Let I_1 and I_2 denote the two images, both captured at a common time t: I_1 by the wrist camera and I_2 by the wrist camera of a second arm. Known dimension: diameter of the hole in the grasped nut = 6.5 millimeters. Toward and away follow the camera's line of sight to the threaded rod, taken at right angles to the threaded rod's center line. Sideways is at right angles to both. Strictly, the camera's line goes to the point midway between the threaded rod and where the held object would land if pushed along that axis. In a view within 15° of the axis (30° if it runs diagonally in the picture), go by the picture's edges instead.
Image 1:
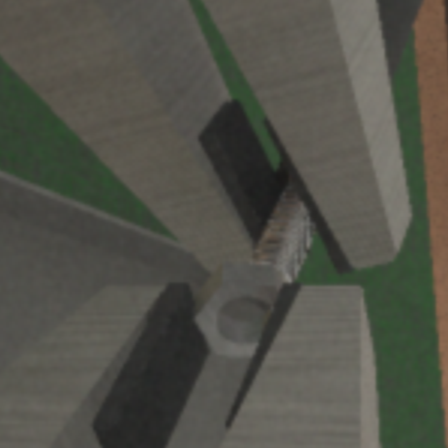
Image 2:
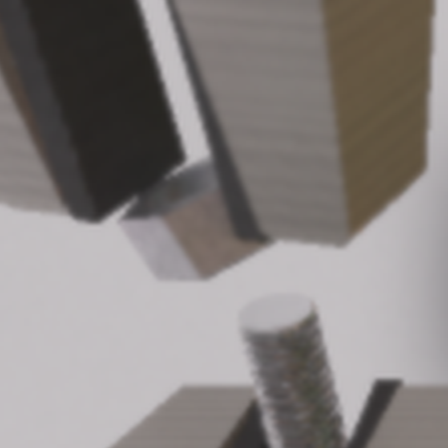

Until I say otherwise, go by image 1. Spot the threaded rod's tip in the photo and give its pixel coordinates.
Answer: (267, 282)
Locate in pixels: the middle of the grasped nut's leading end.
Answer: (244, 297)
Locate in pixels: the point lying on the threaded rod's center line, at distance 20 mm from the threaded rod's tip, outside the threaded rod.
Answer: (218, 391)
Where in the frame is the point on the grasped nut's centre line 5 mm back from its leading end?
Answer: (246, 320)
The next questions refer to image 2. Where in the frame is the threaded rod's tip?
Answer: (275, 310)
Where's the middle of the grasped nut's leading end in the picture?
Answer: (232, 245)
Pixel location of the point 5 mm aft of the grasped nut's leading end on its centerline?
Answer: (192, 183)
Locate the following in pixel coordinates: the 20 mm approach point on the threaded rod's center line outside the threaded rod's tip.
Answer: (209, 51)
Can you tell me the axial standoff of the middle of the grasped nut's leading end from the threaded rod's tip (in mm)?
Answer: 7
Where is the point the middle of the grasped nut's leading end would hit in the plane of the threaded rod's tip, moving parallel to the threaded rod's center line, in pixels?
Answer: (255, 330)
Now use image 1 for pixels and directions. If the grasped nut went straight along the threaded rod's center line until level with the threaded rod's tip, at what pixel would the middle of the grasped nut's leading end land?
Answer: (260, 263)
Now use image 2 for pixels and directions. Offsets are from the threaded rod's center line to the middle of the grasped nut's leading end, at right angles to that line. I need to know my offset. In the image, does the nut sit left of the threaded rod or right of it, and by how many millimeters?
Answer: Left of it, 2 mm
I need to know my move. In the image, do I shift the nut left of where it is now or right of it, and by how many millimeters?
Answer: Right of it, 2 mm
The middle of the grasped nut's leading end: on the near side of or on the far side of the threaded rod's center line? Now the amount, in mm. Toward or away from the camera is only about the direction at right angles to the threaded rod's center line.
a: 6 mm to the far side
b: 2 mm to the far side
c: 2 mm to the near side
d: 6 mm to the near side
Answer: c
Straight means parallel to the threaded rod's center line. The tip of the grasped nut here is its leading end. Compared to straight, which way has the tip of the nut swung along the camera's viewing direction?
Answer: Toward the camera
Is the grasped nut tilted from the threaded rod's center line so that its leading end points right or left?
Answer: Right
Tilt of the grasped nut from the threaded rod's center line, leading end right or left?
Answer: Right
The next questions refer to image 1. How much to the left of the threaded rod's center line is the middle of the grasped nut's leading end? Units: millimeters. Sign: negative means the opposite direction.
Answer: 2
